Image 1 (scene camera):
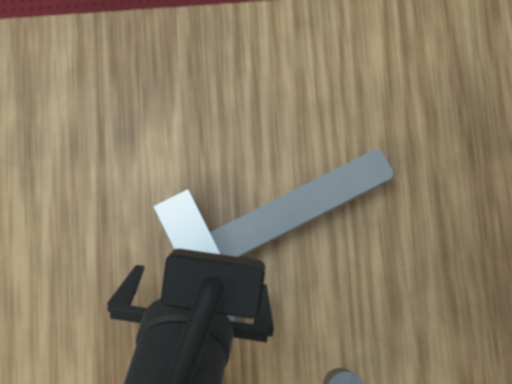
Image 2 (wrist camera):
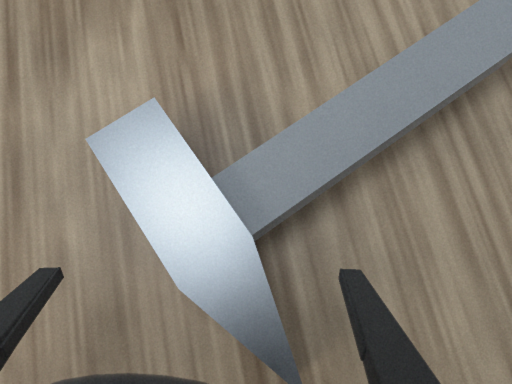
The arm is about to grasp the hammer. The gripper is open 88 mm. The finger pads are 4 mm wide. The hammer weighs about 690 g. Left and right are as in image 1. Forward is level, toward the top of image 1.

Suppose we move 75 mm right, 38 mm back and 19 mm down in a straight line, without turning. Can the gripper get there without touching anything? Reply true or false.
false
